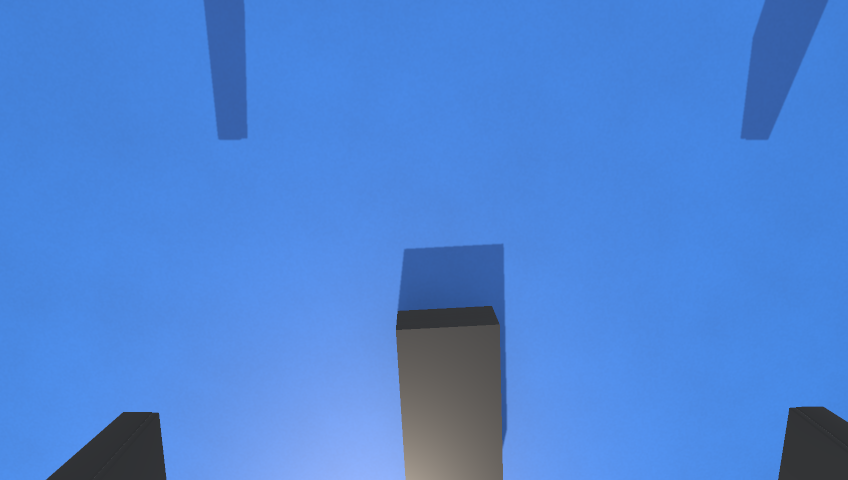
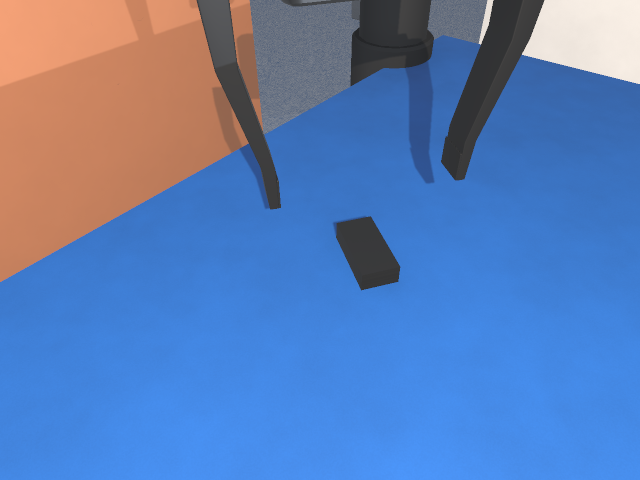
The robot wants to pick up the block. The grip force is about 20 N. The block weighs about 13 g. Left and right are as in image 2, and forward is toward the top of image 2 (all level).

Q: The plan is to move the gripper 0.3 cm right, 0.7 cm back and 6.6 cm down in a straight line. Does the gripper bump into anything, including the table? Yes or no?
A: Yes
